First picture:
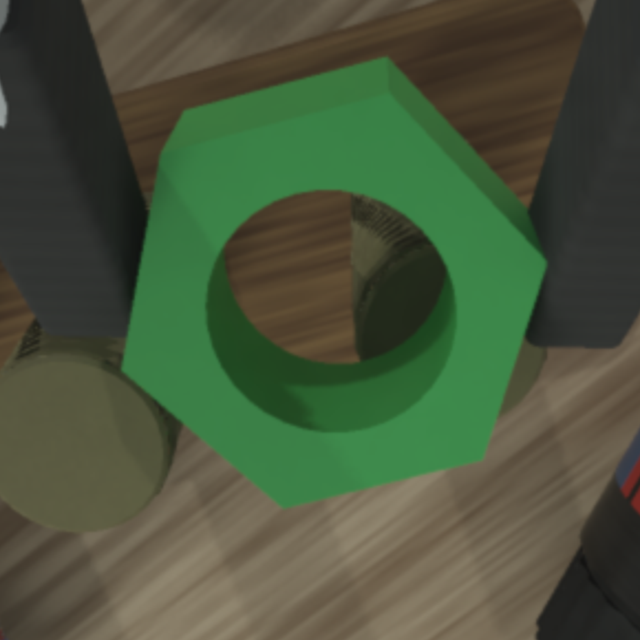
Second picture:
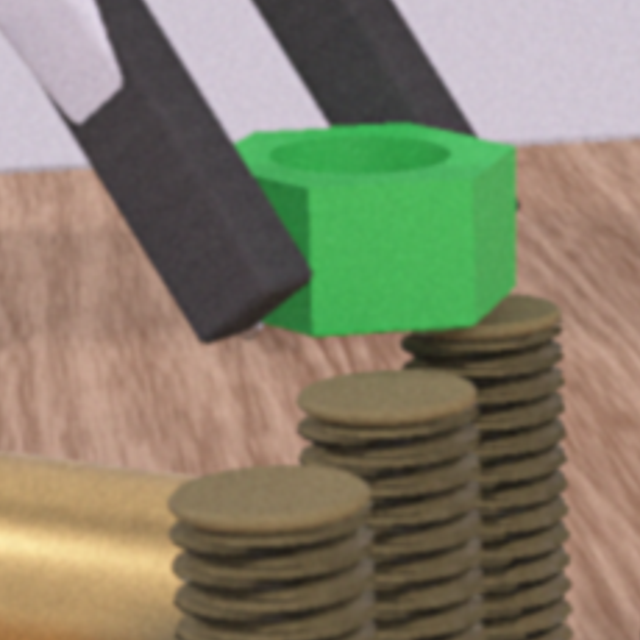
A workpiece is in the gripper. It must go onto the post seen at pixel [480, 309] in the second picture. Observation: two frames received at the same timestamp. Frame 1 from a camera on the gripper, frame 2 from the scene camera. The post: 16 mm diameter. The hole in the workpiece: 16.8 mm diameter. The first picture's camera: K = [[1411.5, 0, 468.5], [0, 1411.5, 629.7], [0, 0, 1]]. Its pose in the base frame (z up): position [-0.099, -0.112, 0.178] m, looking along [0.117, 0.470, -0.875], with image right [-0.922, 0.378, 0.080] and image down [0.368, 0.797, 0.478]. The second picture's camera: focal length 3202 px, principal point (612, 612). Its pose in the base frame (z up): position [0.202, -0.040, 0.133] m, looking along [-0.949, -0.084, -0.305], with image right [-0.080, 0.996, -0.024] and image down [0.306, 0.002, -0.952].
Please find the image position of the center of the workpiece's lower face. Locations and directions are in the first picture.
(336, 257)

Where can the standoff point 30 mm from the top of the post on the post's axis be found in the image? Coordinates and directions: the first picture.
(487, 489)

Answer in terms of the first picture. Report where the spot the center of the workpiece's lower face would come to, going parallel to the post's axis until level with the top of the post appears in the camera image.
(336, 250)

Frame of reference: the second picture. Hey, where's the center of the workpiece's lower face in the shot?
(363, 298)

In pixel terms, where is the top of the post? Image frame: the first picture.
(453, 342)

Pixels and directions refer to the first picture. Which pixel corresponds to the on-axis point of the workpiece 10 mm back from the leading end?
(333, 299)

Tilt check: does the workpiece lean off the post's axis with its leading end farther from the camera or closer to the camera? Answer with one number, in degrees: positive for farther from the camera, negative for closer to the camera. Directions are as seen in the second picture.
2

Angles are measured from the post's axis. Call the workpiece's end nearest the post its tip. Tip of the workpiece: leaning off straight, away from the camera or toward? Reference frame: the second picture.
Away

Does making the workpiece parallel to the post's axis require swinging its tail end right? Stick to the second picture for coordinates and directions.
No

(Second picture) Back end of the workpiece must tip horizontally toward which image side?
Left

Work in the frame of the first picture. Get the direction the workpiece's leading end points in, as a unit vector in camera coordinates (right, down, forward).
[-0.06, -0.52, 0.85]

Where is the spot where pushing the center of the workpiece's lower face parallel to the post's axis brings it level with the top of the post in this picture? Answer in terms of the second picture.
(364, 322)

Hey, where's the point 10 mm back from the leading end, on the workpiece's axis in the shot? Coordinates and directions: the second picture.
(360, 193)

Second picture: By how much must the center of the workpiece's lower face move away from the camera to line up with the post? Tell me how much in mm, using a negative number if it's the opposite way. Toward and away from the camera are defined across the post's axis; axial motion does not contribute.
3.9

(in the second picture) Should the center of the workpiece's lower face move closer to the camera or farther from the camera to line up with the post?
Farther
